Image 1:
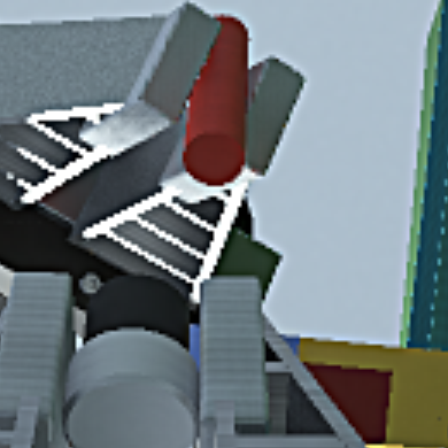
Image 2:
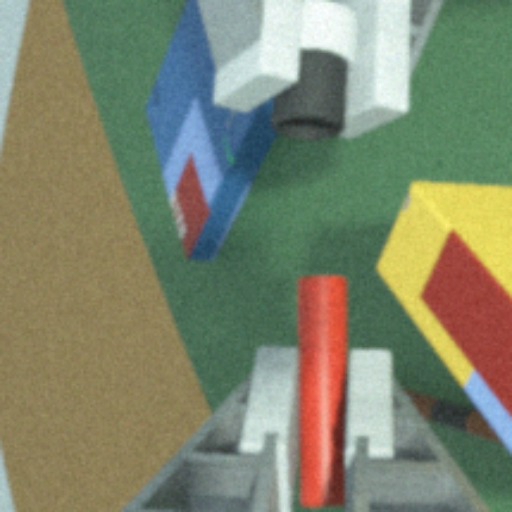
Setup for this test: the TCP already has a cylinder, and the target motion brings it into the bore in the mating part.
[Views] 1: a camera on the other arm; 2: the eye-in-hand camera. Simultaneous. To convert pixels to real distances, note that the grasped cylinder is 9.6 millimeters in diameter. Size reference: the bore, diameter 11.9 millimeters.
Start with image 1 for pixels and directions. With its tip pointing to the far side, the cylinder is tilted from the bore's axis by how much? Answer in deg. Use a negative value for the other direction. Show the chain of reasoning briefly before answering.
Tip at (214, 159)
30 mm back along its center line: (220, 73)
If it were straight, that would be at (213, 71)
The difference has a component of 1.3 px to the far side
At about 5.14 px/mm, that's 1.3 / 5.14 = 0.3 mm
Its tail end leans asin(0.3 / 30) = 1° that way, so its tip points to the near side
Answer: -1

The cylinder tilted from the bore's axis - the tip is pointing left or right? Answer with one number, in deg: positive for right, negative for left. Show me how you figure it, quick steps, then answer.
Tip at (214, 159)
30 mm back along its center line: (220, 73)
If it were straight, that would be at (213, 71)
The difference has a component of 7.4 px right
At about 5.76 px/mm, that's 7.4 / 5.76 = 1.3 mm
Its tail end leans asin(1.3 / 30) = 2° that way, so its tip points left
Answer: -2

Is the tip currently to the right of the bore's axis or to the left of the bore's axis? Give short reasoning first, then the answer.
Tip at (214, 159), bore at (138, 314)
Gap along the axis ≈ 26.8 mm
Pushed straight in, it lands at (215, 260)
Its miss has a component of 75.1 px right
Scale that way ≈ 7.33 px/mm
Offset = 75.1 / 7.33 = 10.2 mm
Answer: right

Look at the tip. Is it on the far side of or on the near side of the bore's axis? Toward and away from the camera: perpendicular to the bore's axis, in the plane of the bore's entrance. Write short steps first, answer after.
Image 1: tip at (214, 159), bore at (138, 314)
Image 2: tip at (322, 279), bore at (308, 128)
Let g be the gap along the axis, d the offset away from image 1's camera, and s the offset to the right in image 1
s ≈ 10.2 mm
In image 1 it looks 24.4 mm out along the axis: 0.61 g - 0.79 d + 0.04 s = 24.4
In image 2 it looks 29.8 mm out along the axis: 0.94 g - 0.29 d + 0.16 s = 29.8
Solving: g = 27.0 mm, d = -9.5 mm
Answer: near side
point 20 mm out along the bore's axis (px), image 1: (144, 234)
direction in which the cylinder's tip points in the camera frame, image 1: [-0.01, 0.36, -0.93]
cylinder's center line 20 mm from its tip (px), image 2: (323, 379)
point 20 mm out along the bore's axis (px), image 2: (302, 230)
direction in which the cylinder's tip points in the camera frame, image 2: [-0.03, -0.96, 0.28]
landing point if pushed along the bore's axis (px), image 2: (327, 151)

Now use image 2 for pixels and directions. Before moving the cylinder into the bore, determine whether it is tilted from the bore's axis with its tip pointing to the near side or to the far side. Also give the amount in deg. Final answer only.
near side, 1 degree
